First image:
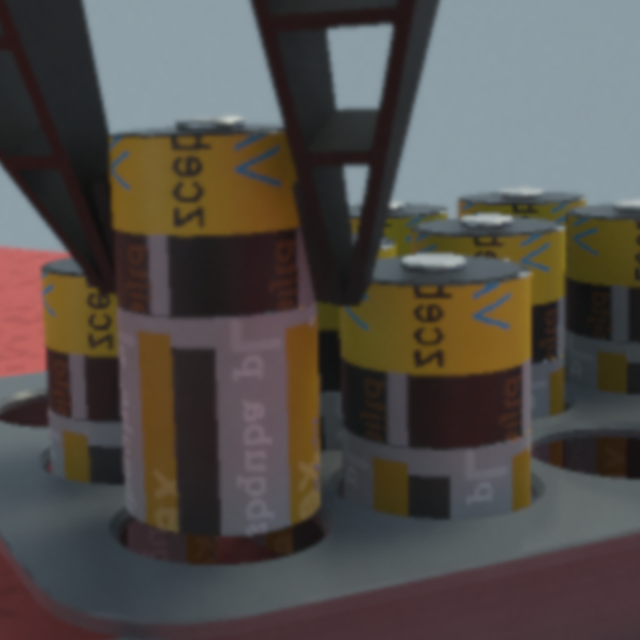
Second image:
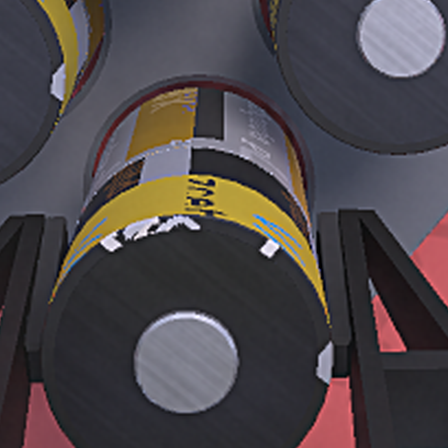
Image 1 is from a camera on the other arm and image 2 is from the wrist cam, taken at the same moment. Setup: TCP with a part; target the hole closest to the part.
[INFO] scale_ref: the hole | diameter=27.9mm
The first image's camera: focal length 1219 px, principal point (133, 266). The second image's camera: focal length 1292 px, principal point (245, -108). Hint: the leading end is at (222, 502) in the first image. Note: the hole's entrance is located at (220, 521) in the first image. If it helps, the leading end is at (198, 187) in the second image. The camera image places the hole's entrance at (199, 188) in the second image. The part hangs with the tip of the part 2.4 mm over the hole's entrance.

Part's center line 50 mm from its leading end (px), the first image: (210, 128)
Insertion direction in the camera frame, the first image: [0.05, 0.99, 0.15]
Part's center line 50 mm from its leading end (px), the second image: (186, 358)
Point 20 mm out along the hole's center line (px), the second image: (195, 242)
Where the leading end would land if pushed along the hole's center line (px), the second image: (199, 181)
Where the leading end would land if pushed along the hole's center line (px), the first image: (223, 519)

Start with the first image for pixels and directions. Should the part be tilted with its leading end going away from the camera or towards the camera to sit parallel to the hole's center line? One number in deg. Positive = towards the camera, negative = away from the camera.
0
